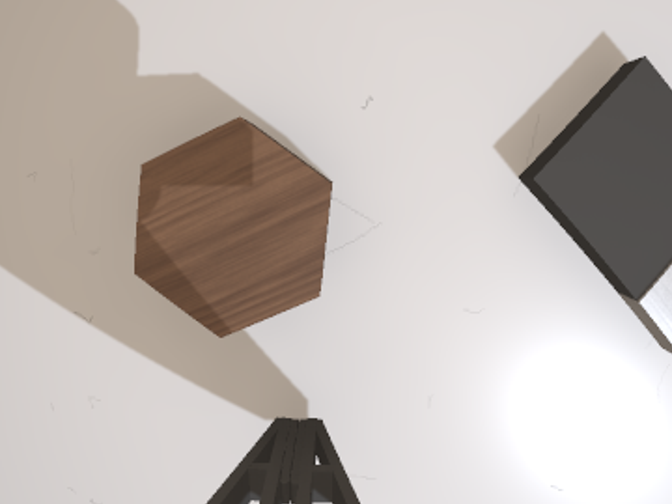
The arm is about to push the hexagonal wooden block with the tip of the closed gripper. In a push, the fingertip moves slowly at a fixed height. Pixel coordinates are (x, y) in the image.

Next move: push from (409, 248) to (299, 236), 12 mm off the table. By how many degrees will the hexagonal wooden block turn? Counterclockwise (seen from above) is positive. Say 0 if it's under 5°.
0
